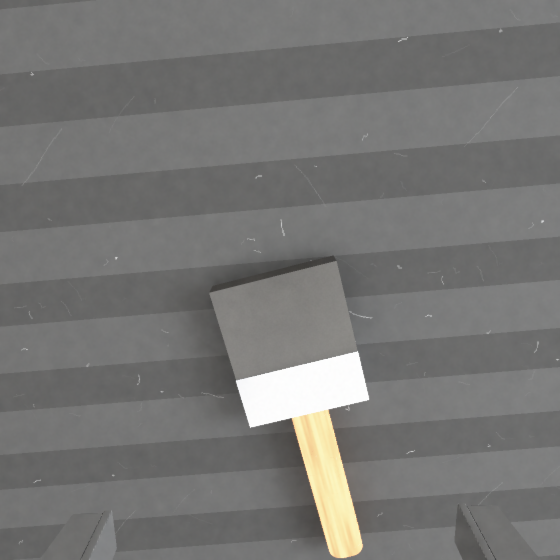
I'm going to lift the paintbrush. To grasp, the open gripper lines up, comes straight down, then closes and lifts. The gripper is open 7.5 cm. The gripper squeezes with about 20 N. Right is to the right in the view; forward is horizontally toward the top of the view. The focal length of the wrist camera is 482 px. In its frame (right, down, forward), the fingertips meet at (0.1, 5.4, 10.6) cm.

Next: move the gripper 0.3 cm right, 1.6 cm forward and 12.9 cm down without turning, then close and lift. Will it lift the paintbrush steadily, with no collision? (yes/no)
yes

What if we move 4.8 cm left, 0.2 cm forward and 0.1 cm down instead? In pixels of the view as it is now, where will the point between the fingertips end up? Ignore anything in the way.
(68, 513)

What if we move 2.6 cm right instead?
(402, 524)
